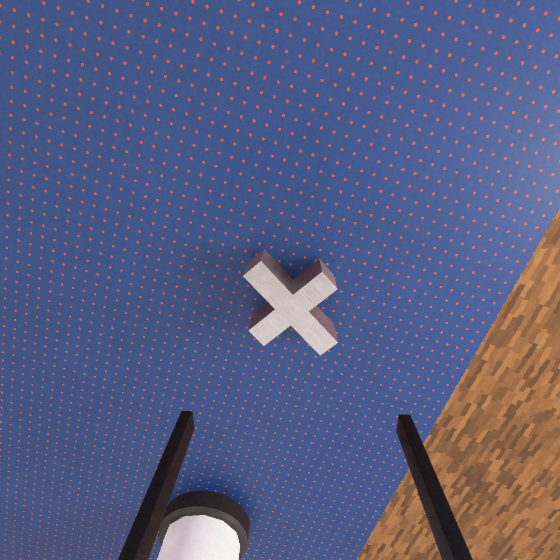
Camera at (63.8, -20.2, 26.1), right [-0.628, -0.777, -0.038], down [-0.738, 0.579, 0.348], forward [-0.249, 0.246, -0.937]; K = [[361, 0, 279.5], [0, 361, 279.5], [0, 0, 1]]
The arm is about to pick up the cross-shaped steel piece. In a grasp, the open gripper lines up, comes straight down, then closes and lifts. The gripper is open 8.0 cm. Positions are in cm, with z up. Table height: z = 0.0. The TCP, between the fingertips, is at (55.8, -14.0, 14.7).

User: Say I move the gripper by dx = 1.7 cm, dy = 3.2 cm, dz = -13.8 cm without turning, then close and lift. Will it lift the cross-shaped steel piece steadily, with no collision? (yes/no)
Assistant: no
